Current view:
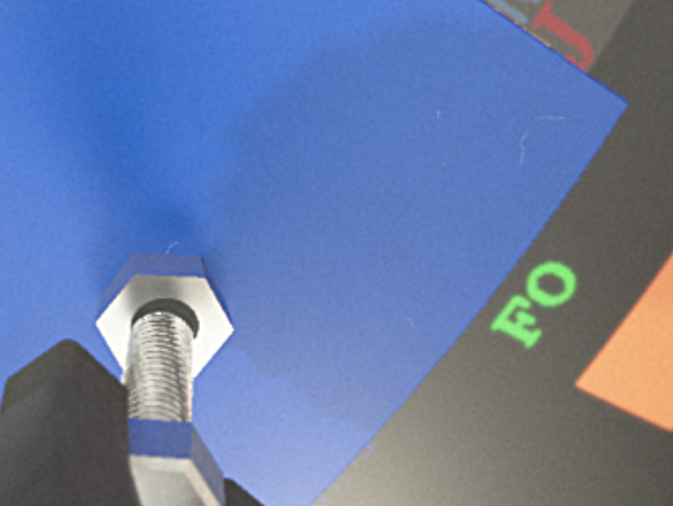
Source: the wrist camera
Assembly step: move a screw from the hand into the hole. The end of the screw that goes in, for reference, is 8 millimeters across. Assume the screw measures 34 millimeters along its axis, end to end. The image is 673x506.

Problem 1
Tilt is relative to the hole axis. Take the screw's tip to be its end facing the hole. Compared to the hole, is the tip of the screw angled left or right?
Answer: Right.
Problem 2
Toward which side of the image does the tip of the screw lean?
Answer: Right
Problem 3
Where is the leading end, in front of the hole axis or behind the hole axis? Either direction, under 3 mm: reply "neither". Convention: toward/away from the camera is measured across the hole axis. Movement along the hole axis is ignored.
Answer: neither
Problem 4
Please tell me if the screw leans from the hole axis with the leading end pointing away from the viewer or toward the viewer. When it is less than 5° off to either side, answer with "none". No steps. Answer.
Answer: none
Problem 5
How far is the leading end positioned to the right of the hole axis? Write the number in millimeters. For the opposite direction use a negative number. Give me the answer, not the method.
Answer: -0.5
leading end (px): (161, 338)
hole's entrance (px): (164, 327)
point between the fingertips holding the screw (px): (145, 456)
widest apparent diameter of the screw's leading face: 64 px
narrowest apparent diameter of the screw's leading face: 53 px
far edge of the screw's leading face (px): (163, 364)
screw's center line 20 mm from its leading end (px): (152, 429)
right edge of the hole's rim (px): (199, 324)
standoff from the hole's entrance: 2.1 mm
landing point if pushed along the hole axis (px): (160, 330)
